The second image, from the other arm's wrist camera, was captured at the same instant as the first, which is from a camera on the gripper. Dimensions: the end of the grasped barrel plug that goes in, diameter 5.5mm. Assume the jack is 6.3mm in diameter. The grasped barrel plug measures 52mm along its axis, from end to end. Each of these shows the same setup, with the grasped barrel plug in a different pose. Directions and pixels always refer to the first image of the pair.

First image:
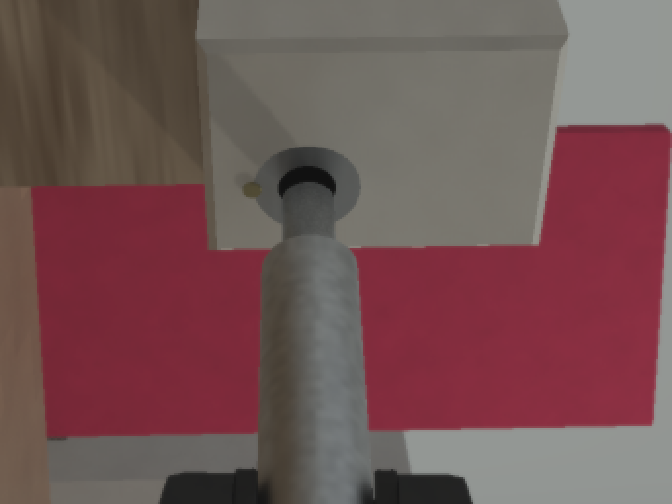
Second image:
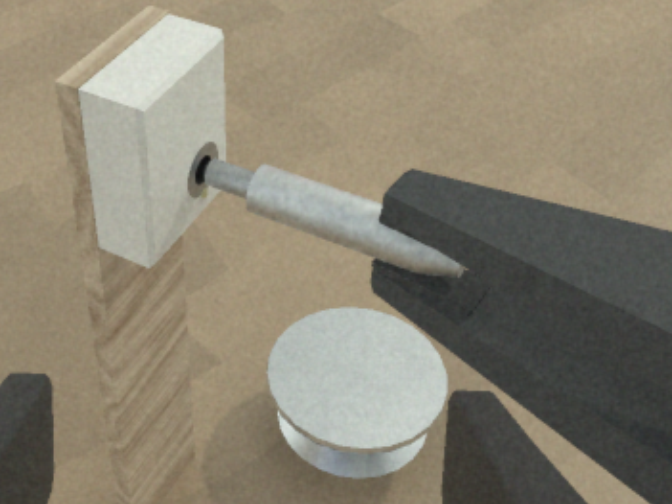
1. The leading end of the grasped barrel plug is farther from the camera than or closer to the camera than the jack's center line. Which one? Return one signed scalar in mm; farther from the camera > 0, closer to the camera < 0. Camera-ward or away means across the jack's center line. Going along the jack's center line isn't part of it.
0.2
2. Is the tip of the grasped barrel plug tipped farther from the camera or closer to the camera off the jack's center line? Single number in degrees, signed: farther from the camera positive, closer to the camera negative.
0

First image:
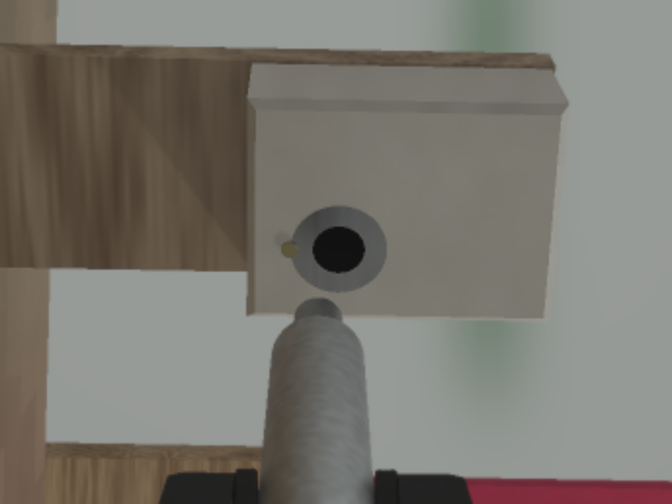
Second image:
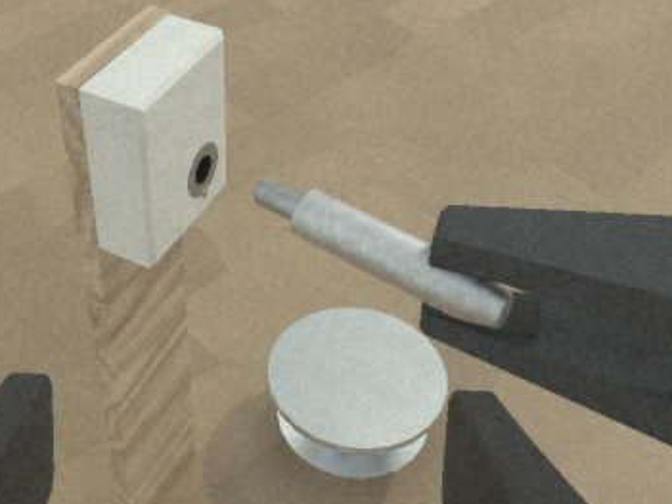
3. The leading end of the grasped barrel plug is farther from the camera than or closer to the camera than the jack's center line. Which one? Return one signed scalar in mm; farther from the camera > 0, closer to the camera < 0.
2.6
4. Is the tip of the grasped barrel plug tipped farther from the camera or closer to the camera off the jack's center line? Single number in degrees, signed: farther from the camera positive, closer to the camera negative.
9

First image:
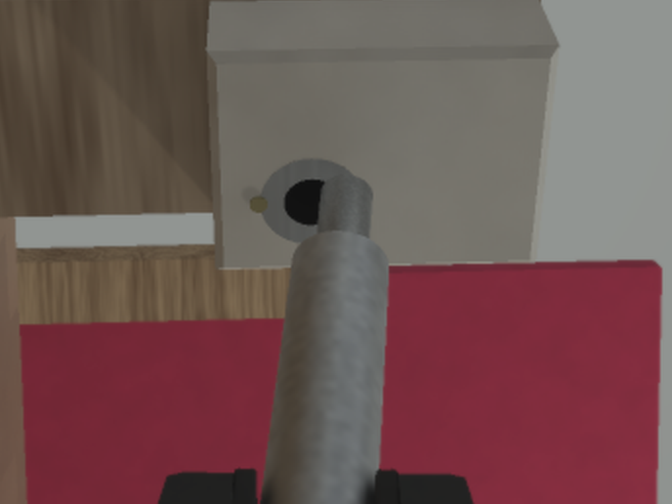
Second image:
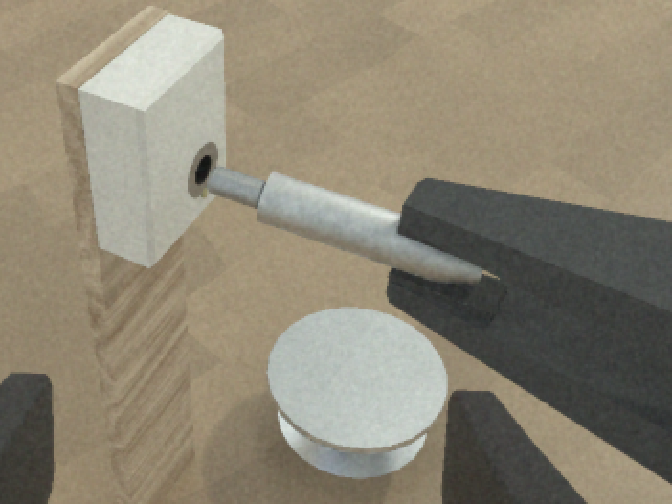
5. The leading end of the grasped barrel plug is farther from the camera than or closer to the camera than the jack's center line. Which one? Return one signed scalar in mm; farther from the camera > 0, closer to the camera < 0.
-4.8
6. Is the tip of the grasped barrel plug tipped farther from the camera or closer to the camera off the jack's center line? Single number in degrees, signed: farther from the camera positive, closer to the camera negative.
-8

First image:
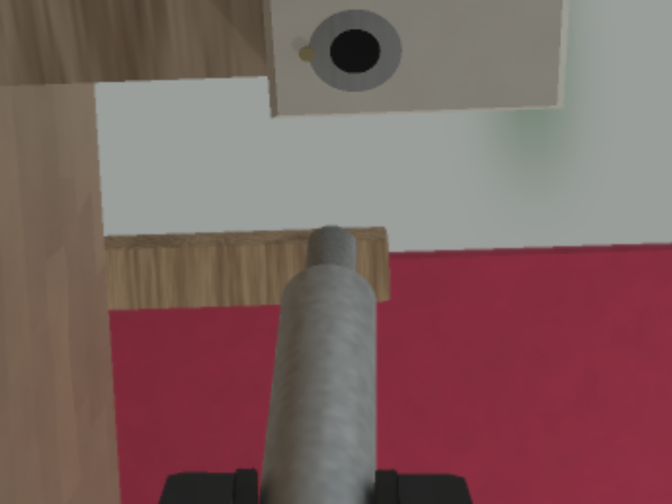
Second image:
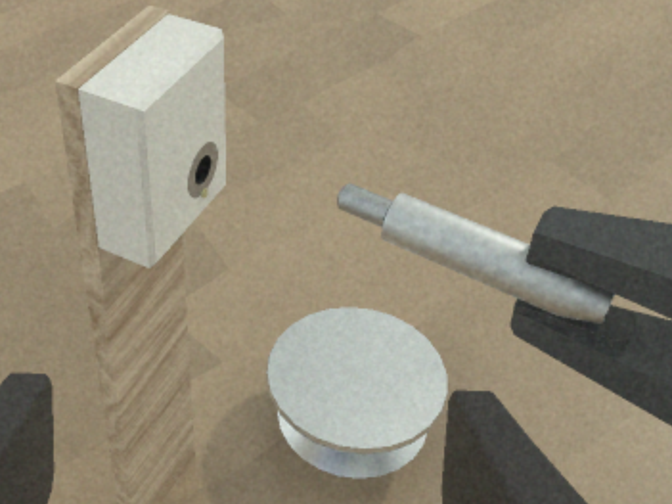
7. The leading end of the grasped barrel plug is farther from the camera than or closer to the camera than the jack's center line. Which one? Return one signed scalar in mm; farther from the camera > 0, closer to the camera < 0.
10.0
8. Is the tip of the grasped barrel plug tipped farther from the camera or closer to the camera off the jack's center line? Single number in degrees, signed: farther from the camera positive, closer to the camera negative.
3

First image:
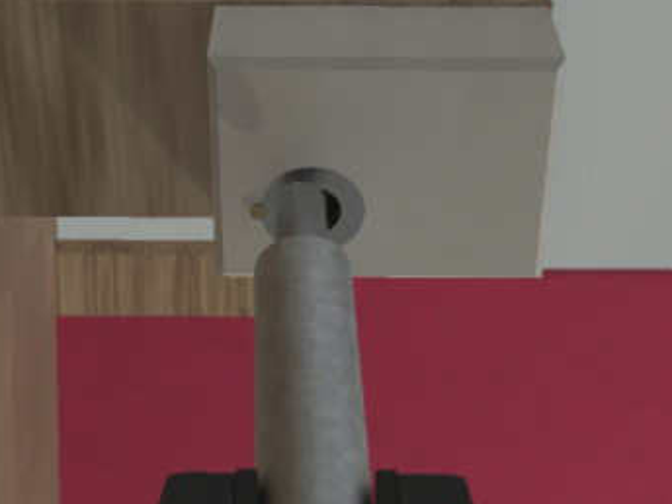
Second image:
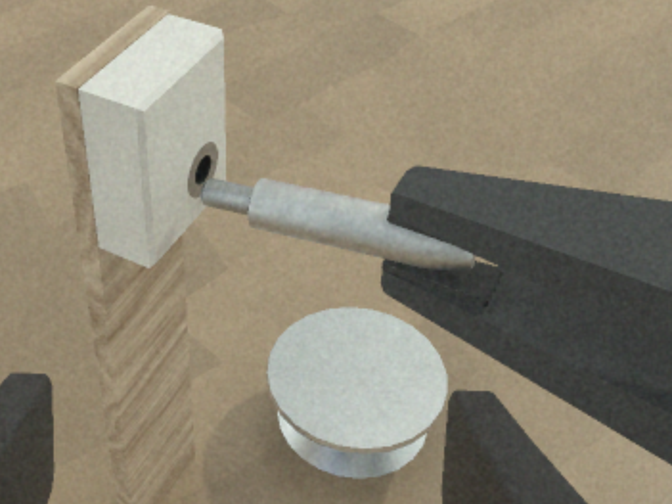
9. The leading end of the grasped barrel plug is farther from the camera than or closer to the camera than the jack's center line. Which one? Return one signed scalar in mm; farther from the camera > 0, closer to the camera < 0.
-3.9
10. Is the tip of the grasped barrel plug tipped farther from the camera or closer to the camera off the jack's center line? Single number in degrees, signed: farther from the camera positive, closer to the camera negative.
-7

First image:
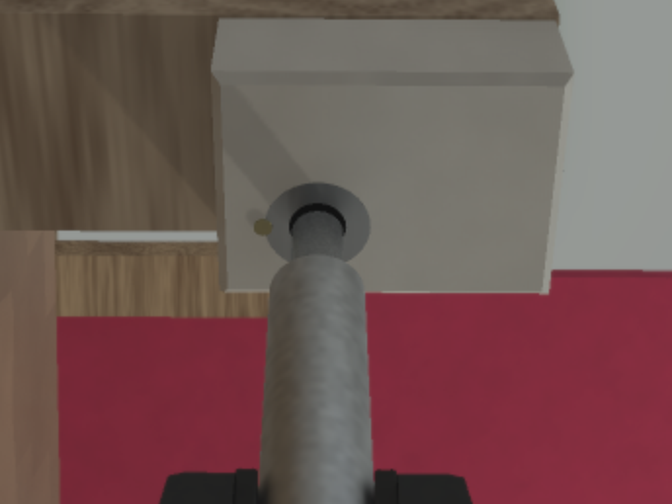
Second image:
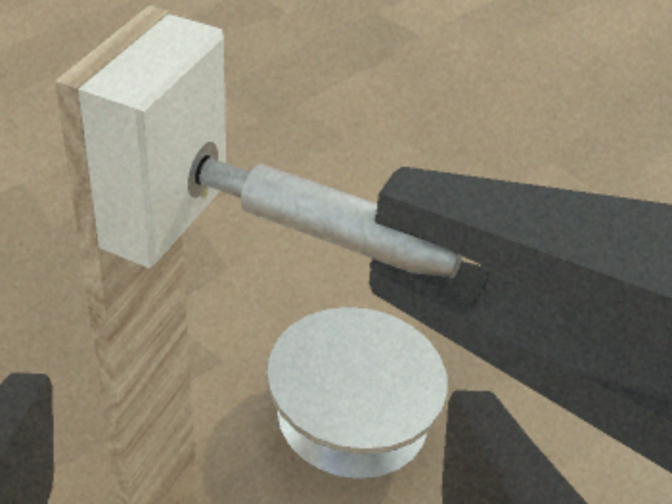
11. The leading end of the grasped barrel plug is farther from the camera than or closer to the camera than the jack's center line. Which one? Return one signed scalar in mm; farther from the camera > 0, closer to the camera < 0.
0.0
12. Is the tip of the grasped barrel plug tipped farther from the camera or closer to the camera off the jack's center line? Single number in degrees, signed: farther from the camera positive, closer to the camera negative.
0
